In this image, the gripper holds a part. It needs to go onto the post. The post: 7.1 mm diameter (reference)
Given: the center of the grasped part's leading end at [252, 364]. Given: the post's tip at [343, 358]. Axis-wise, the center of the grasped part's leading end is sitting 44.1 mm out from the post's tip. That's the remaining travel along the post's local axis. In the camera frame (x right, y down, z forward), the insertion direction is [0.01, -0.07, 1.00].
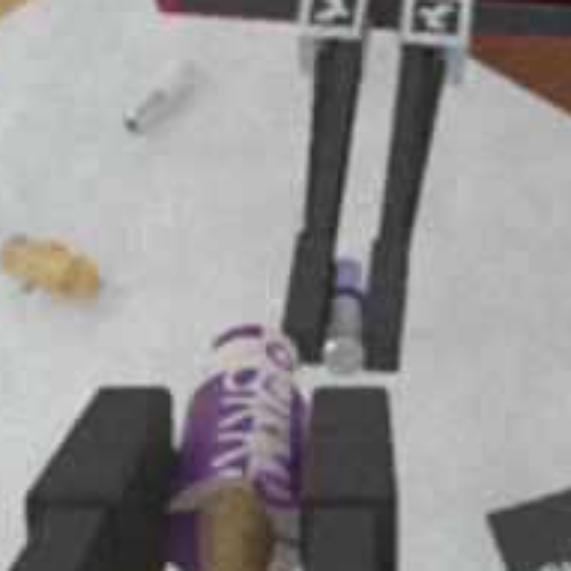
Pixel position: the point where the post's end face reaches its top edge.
[343, 342]

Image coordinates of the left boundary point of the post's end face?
[327, 358]

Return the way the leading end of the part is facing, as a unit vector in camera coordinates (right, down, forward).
[-0.04, -0.39, 0.92]

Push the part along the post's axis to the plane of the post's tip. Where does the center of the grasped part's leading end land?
[278, 314]

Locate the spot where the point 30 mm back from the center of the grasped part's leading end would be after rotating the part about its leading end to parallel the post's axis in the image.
[222, 425]

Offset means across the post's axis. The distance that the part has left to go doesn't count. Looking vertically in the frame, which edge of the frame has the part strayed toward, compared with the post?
The top edge

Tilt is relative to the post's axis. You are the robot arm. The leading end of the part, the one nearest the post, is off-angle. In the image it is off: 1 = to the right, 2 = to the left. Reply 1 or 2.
2

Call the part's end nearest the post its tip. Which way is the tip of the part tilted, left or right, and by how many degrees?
Left, 2 degrees

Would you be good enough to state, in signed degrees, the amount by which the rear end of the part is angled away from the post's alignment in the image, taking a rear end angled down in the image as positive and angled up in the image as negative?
+19°

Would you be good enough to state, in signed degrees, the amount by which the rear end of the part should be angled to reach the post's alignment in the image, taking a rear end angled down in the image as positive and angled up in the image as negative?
-19°

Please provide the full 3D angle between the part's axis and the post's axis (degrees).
19 degrees
